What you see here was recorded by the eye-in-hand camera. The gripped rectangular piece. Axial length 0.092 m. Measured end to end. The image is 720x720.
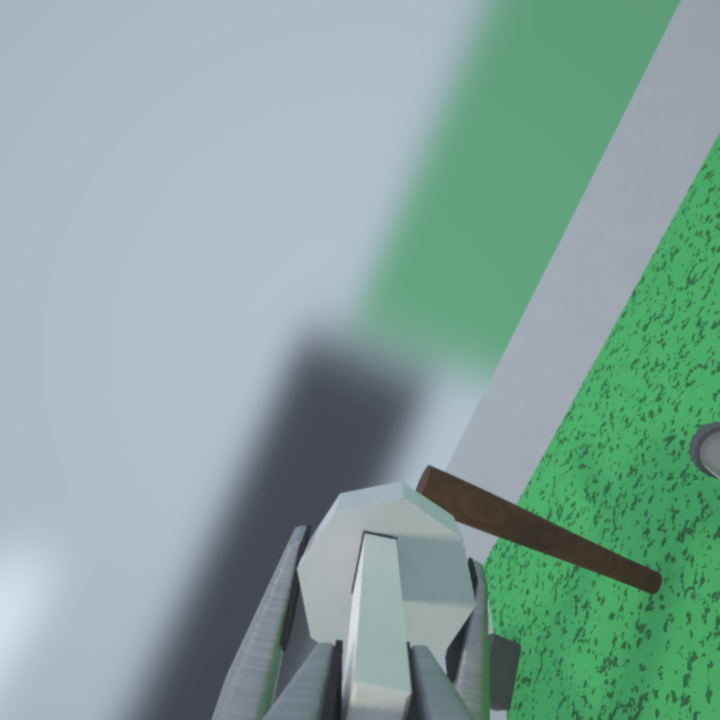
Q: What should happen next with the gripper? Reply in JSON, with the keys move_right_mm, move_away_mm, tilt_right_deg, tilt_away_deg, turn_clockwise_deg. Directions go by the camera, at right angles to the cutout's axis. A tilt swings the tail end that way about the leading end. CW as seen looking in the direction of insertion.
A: {"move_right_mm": 0.0, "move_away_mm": -0.1, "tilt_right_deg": 0, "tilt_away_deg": 0, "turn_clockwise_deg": 0}

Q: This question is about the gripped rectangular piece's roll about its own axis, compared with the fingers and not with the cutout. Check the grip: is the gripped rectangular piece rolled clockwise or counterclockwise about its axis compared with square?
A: Clockwise

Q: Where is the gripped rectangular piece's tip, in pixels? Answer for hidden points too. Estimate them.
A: (374, 566)

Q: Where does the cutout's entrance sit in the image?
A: (374, 565)

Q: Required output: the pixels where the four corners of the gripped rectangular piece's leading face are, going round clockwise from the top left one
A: (366, 535), (393, 540), (382, 596), (356, 591)

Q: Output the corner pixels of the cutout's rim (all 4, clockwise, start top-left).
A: (364, 530), (397, 537), (385, 600), (351, 593)

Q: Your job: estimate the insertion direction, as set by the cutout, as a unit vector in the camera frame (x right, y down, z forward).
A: [0.02, 0.00, 1.00]

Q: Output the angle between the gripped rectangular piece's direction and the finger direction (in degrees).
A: 0

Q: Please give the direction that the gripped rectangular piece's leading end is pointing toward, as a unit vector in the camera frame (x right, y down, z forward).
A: [0.02, 0.01, 1.00]

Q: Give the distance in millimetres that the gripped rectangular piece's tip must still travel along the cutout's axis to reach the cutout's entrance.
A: 0 mm

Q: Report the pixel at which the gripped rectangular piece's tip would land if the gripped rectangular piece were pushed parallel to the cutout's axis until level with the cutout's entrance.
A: (374, 565)

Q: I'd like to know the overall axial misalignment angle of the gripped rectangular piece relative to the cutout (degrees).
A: 0
